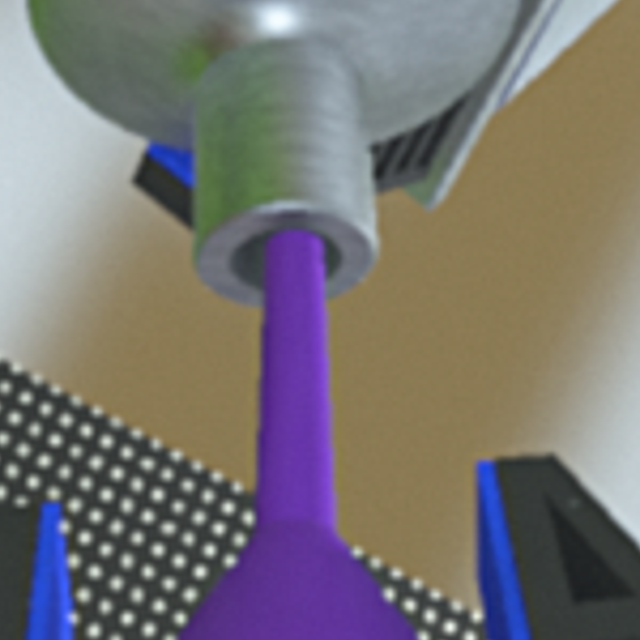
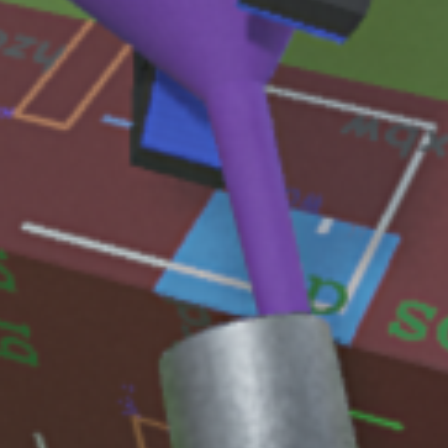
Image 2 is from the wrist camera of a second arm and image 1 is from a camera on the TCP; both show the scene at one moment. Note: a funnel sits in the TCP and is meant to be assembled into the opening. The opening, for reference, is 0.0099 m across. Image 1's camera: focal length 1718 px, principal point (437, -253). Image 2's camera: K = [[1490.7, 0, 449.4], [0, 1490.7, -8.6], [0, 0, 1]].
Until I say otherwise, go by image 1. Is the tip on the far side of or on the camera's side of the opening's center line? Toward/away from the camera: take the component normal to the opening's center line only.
camera's side
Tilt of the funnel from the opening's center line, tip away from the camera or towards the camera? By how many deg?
towards, 0.5 degrees
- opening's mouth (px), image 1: (285, 260)
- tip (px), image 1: (293, 247)
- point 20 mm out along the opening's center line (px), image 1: (292, 484)
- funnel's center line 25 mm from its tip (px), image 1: (294, 543)
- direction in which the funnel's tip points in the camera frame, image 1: [-0.07, -0.66, 0.75]
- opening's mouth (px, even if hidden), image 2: (244, 343)
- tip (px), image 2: (286, 321)
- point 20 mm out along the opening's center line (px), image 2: (207, 148)
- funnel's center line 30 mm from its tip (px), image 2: (224, 48)
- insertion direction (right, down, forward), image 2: [0.25, 0.86, -0.46]
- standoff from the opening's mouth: 1 mm
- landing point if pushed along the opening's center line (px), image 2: (289, 336)
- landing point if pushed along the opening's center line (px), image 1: (292, 232)
